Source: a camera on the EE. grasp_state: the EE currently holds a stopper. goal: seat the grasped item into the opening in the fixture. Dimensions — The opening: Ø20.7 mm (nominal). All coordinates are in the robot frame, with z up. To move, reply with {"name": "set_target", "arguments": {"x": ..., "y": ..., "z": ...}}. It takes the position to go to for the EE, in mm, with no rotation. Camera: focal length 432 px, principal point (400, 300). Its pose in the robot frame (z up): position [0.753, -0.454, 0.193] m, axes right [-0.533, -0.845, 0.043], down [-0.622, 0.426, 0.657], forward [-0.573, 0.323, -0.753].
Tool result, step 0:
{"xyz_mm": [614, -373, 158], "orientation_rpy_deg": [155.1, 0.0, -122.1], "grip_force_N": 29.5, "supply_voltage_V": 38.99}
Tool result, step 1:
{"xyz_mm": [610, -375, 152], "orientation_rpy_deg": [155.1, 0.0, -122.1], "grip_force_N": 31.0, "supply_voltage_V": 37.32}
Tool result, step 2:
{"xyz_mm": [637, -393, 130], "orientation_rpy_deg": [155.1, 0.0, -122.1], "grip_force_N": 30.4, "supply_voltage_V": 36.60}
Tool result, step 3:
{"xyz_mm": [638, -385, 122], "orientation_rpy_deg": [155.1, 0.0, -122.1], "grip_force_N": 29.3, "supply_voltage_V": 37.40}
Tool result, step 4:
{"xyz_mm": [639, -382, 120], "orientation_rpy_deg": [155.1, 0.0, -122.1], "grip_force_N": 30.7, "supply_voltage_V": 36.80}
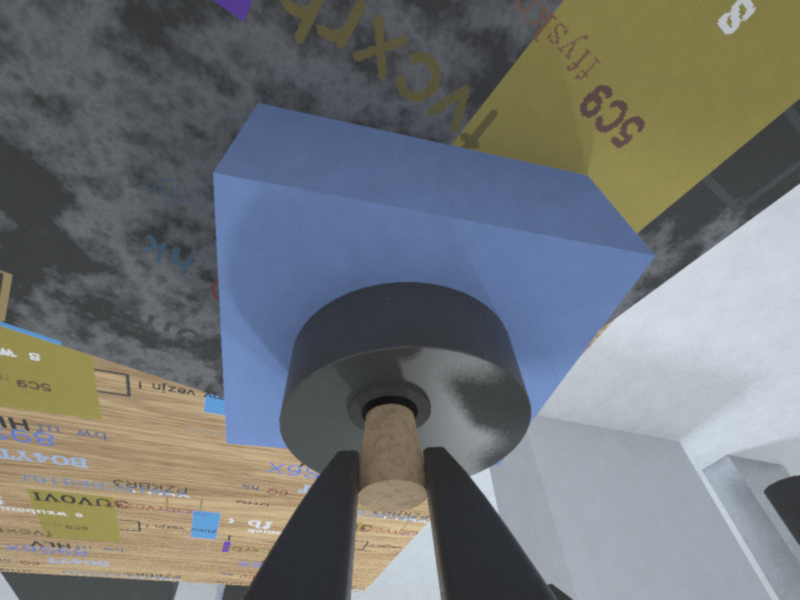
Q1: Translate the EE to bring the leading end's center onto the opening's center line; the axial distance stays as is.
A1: {"name": "set_target", "arguments": {"x": 639, "y": -382, "z": 120}}
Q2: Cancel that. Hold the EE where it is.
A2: {"name": "set_target", "arguments": {"x": 639, "y": -382, "z": 120}}
